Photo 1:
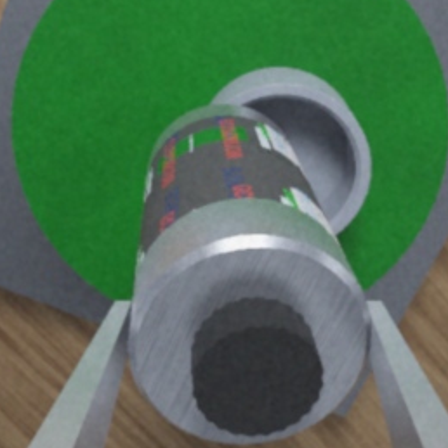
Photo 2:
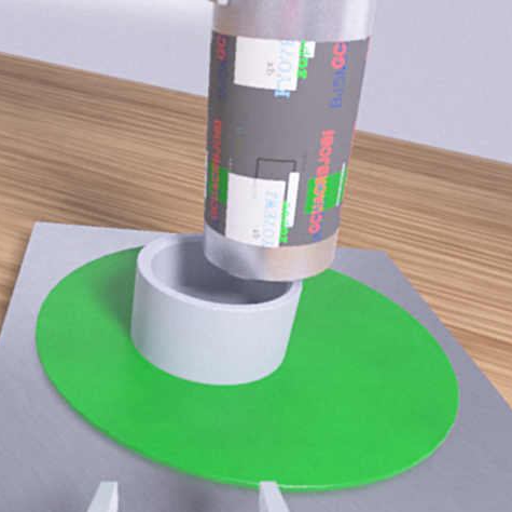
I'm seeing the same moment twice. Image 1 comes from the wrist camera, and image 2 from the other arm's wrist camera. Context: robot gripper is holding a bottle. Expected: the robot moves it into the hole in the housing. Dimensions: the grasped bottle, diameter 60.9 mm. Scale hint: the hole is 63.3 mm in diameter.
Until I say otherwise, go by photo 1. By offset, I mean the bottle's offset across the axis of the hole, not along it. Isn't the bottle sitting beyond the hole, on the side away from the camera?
No

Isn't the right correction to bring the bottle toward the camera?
No

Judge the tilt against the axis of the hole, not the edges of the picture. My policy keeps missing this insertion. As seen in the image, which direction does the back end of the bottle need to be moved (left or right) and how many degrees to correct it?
Left, 5.7 degrees

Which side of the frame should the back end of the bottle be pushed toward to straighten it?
Left

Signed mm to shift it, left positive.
-25 mm

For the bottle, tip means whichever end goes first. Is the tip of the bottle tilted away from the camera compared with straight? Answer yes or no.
no

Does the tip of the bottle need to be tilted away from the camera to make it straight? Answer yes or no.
yes
